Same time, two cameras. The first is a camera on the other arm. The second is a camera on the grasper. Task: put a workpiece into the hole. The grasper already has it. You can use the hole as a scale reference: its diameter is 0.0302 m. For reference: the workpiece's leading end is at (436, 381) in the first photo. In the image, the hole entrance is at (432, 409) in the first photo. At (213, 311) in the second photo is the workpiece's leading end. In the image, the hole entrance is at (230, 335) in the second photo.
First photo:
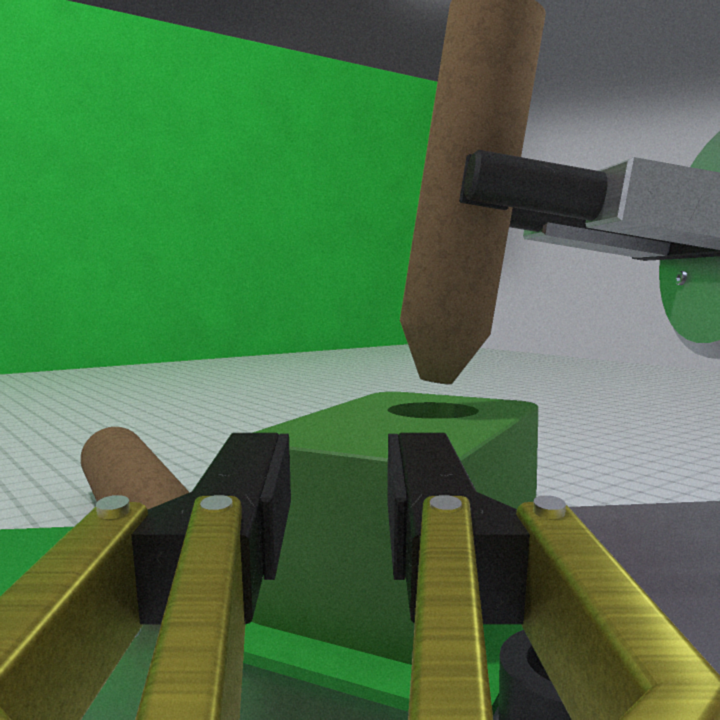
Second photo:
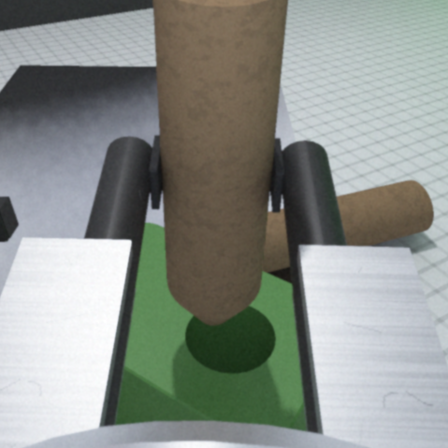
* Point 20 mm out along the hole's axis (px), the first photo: (433, 349)
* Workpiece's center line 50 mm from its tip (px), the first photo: (461, 225)
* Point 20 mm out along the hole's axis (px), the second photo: (232, 289)
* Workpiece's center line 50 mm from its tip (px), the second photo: (215, 200)
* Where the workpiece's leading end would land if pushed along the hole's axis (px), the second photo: (212, 334)
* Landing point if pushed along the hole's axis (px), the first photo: (435, 413)

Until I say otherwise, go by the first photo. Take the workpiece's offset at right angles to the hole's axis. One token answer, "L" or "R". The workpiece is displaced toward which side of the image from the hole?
R

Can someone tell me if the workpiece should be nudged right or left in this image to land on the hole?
It should be nudged left.

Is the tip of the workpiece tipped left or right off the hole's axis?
Left

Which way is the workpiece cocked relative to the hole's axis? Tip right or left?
Left

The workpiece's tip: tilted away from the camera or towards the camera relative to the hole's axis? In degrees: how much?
Towards, 2 degrees

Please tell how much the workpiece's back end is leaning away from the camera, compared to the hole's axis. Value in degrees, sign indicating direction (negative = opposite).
2

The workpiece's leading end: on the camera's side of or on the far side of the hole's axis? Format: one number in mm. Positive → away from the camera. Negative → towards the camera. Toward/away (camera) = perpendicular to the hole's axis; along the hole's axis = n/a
-5.7

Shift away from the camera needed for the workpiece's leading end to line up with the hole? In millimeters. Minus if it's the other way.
5.7
